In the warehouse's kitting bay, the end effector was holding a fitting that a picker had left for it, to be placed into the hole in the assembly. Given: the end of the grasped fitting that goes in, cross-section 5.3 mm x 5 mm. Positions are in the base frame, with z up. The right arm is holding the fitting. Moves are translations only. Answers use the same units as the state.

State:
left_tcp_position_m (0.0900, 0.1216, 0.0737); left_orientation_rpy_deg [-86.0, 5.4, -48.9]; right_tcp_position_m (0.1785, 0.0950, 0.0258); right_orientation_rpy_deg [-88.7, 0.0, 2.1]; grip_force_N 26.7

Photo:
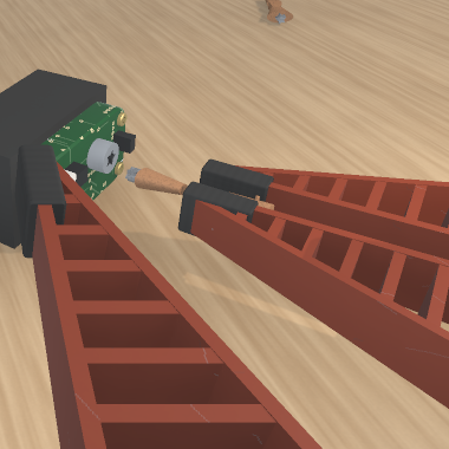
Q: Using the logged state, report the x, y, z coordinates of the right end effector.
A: (0.1785, 0.0950, 0.0258)
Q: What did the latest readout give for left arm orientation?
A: [-86.0, 5.4, -48.9]
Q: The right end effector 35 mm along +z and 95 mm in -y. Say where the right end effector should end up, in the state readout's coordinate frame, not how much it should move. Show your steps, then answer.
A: Now at (0.1785, 0.0950, 0.0258)
Move by (0.0000, -0.0950, 0.0350)
x: 0.1785 + 0.0000 = 0.1785
y: 0.0950 - 0.0950 = 0.0000
z: 0.0258 + 0.0350 = 0.0608
So: (0.1785, 0.0000, 0.0608)
